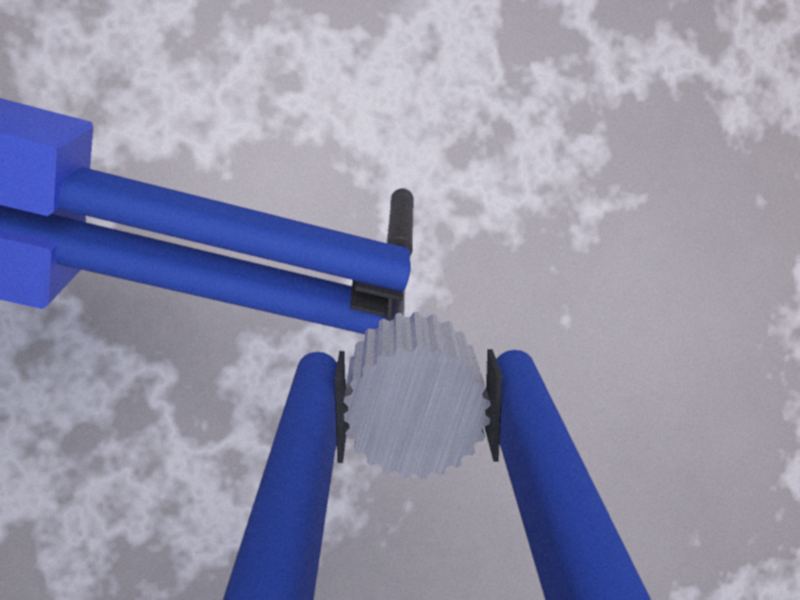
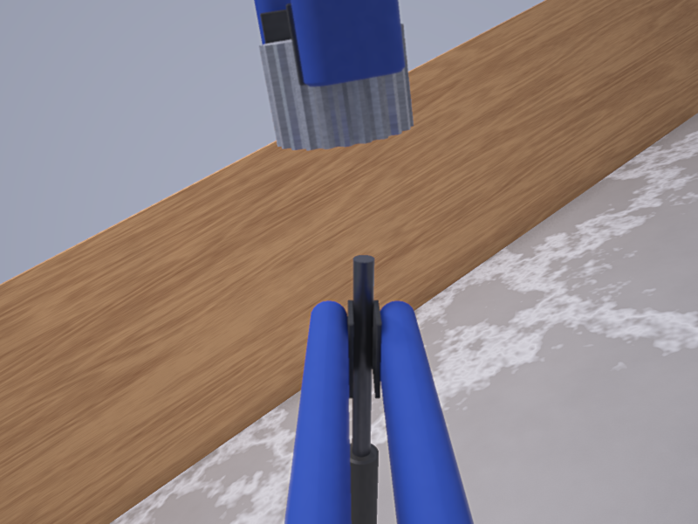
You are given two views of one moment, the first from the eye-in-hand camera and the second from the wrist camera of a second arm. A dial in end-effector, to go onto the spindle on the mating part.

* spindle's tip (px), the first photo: [395, 326]
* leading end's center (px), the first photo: [413, 373]
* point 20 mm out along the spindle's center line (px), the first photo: [392, 365]
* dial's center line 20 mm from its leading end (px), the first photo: [416, 412]
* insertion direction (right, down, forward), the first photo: [0.02, -0.45, 0.89]
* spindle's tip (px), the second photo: [363, 258]
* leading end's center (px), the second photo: [345, 133]
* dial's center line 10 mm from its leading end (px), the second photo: [338, 87]
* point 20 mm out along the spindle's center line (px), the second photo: [365, 175]
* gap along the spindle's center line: 28 mm
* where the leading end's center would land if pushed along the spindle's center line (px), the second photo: [344, 252]
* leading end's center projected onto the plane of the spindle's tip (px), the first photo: [413, 316]
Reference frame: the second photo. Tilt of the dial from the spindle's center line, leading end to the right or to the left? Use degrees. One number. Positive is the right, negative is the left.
8
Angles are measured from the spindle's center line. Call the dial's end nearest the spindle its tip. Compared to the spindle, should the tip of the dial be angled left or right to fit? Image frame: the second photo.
Left.
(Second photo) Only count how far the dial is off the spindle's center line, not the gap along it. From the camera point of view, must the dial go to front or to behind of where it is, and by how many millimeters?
To front, 4 mm
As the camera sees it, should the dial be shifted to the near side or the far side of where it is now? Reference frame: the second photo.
the near side
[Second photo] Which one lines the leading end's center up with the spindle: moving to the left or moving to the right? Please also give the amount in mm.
right, 5 mm
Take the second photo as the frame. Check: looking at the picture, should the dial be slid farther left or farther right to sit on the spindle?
Farther right
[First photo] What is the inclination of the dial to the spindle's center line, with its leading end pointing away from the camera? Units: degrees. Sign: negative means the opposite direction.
8
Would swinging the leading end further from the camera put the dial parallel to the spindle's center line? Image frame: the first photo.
no
